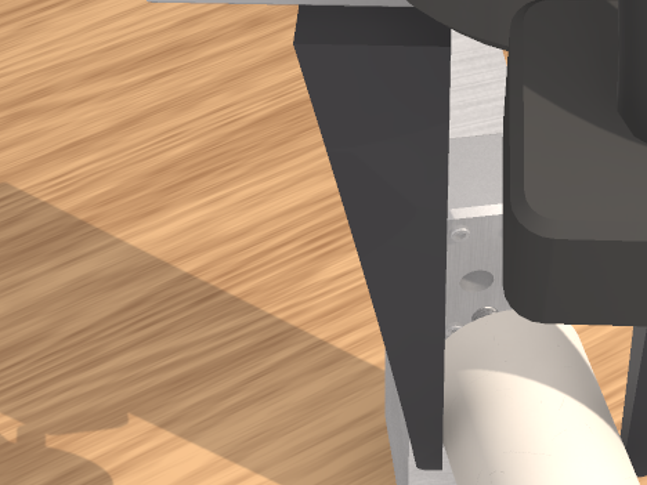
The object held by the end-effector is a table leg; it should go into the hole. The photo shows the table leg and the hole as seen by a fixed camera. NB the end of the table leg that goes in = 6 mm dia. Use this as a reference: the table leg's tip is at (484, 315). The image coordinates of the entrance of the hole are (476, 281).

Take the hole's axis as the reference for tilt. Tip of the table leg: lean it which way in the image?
Right

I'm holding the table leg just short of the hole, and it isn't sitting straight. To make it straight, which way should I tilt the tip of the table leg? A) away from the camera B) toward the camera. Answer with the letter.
B

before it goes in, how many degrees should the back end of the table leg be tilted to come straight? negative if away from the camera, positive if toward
-5°

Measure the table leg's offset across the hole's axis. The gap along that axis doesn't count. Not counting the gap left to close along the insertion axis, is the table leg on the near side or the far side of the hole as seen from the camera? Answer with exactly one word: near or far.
far

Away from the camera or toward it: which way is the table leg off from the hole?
away
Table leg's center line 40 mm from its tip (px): (539, 464)
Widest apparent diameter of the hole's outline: 35 px
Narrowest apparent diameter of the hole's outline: 21 px
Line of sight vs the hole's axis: 53°
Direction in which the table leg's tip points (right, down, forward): [-0.21, -0.63, 0.74]
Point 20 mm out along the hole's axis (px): (494, 357)
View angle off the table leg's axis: 49°
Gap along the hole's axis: 7 mm
